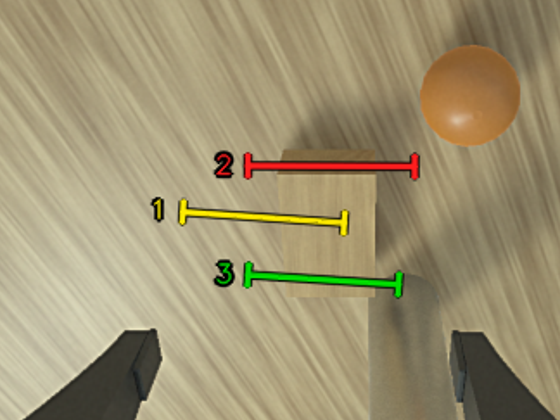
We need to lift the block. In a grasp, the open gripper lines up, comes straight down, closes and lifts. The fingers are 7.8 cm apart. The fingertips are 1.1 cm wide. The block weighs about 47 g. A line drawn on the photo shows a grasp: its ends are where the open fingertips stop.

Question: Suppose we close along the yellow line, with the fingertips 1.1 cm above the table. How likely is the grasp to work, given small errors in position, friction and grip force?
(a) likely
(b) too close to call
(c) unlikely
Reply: c
